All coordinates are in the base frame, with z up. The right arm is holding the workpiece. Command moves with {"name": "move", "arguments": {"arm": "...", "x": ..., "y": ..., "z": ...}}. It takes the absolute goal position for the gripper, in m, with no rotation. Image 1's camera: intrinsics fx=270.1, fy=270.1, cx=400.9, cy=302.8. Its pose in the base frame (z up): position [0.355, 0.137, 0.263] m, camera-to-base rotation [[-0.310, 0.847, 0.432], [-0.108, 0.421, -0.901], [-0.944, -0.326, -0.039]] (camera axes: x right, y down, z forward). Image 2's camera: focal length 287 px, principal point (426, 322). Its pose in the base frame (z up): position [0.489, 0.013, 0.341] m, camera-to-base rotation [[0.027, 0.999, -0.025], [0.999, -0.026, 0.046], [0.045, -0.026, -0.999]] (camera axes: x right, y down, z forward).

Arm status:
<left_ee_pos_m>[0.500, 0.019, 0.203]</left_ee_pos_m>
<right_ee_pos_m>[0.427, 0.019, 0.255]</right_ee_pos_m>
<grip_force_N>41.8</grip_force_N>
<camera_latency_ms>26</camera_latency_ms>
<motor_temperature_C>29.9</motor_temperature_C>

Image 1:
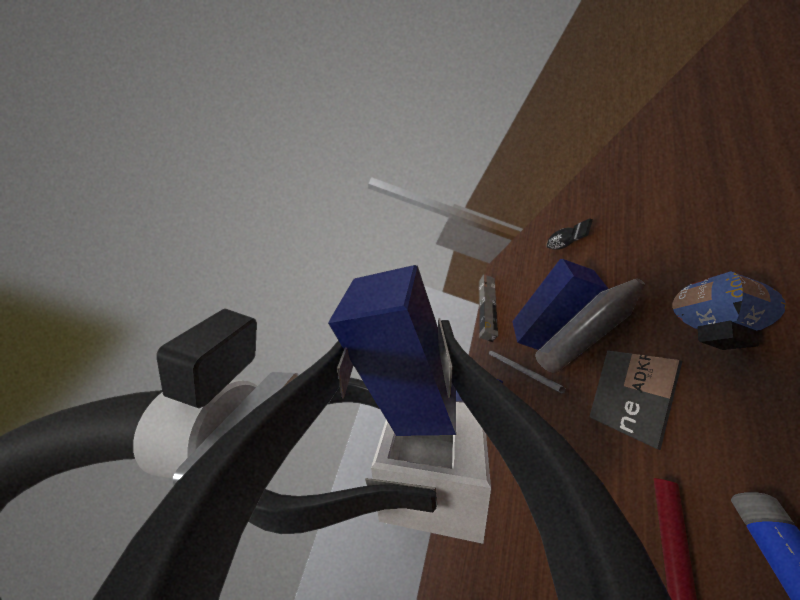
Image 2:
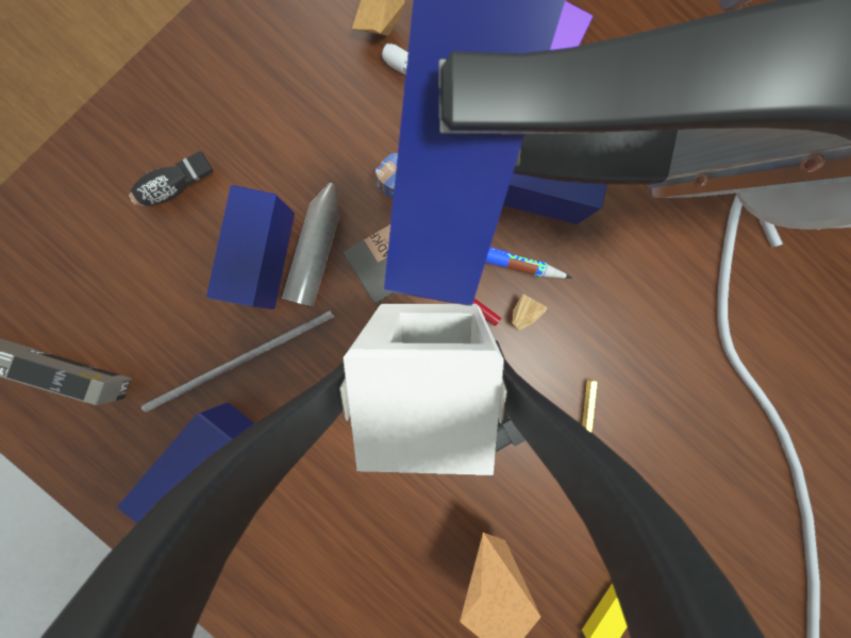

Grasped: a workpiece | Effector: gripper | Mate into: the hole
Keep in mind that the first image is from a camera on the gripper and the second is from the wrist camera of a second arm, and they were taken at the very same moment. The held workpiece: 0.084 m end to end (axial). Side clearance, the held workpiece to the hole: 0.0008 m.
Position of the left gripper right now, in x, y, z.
[0.500, 0.019, 0.203]
